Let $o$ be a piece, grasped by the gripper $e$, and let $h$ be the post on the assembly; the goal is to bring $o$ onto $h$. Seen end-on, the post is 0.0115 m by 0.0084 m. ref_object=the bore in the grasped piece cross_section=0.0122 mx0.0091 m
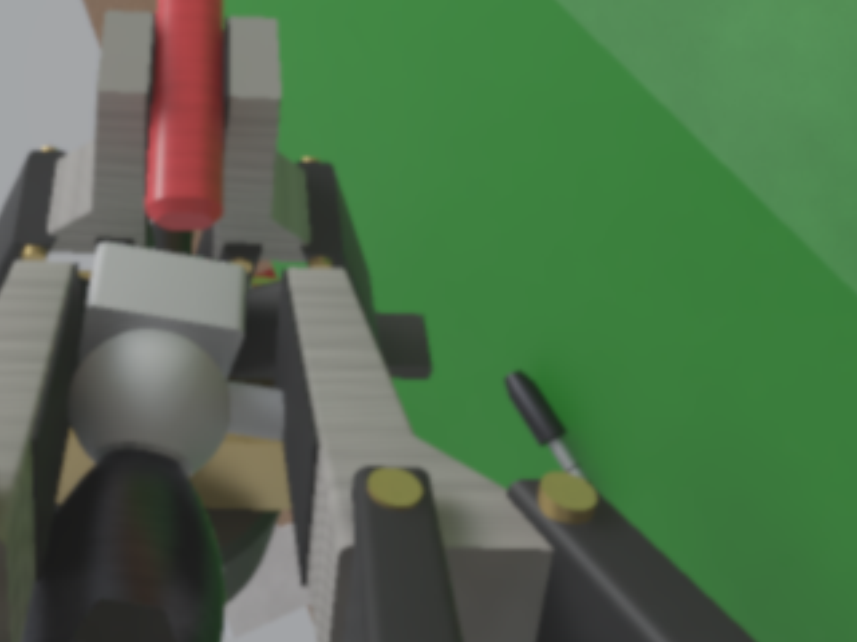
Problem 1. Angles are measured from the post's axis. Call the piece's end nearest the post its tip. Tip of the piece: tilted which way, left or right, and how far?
4° to the right
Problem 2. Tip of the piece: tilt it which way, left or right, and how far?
4° to the left
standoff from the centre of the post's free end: 11 mm
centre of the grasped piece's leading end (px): (164, 288)
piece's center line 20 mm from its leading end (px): (147, 425)
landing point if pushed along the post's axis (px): (167, 221)
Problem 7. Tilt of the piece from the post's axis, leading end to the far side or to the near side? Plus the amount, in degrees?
far side, 9°
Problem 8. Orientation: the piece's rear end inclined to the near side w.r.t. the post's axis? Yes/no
yes
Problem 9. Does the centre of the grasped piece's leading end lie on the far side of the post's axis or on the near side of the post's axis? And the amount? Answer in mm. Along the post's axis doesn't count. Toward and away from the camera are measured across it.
0 mm
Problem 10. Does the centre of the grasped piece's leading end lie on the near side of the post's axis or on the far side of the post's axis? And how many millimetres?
0 mm
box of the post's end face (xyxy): [157, 212, 212, 230]
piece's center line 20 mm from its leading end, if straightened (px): (158, 436)
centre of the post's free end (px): (184, 221)
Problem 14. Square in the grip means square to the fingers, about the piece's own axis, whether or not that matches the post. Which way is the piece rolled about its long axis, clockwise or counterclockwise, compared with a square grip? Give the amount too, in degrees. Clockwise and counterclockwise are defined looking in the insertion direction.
clockwise, 8°
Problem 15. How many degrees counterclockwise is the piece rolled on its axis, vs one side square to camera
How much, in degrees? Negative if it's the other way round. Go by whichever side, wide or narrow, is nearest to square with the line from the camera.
-4
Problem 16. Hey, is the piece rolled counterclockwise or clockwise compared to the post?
clockwise
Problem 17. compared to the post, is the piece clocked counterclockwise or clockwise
clockwise
